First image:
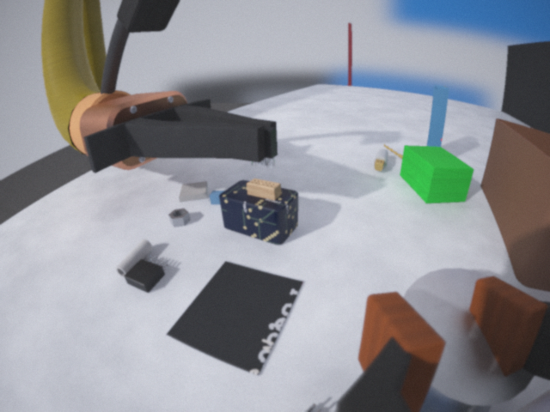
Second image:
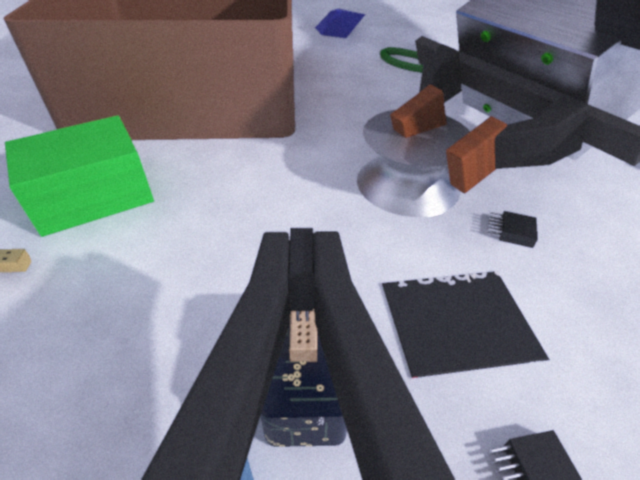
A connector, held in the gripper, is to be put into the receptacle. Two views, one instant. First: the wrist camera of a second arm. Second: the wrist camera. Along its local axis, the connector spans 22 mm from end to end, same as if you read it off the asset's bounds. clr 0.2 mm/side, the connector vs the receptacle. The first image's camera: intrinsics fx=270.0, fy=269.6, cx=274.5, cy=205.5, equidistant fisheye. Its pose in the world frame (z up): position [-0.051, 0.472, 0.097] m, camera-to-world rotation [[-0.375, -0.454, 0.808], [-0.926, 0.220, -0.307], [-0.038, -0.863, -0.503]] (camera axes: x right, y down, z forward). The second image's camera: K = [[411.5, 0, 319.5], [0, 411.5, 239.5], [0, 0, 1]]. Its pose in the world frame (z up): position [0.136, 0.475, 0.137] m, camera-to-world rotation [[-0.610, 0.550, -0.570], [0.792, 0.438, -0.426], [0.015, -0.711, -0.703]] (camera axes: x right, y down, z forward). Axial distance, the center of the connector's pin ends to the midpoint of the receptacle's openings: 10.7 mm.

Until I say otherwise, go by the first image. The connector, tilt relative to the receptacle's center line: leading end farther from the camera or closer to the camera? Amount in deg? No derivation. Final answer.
0°

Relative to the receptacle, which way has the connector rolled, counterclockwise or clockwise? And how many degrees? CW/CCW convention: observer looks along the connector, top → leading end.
0°
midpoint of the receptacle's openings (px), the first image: (263, 183)
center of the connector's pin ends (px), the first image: (262, 165)
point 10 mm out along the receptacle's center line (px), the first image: (262, 166)
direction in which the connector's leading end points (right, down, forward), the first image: [0.04, 0.86, 0.50]
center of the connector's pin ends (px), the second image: (302, 301)
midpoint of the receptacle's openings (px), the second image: (303, 322)
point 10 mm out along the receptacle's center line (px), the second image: (303, 302)
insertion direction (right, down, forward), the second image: [-0.02, 0.71, 0.70]
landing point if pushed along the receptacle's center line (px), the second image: (303, 322)
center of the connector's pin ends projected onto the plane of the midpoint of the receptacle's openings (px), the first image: (263, 183)
